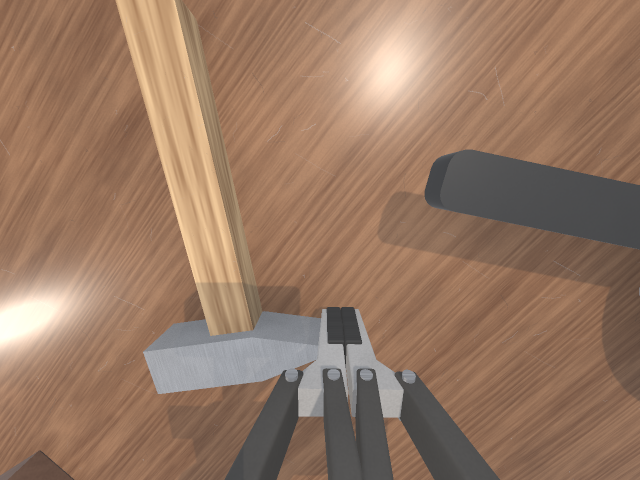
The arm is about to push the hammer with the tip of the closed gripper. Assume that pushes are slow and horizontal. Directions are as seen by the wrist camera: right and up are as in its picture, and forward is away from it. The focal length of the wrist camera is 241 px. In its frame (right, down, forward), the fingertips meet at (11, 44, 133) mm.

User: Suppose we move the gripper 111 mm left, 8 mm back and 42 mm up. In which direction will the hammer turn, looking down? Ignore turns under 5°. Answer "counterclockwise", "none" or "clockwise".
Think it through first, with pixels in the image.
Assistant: The push goes from (340, 319) to (128, 242).
In the image, it goes mostly left.
The center of mass is at (232, 333).
The push's line passes above the center of mass.
Pushing left, above the center of mass, turns it counterclockwise.
Answer: counterclockwise

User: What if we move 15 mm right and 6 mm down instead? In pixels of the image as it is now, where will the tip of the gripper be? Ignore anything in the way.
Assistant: (367, 329)
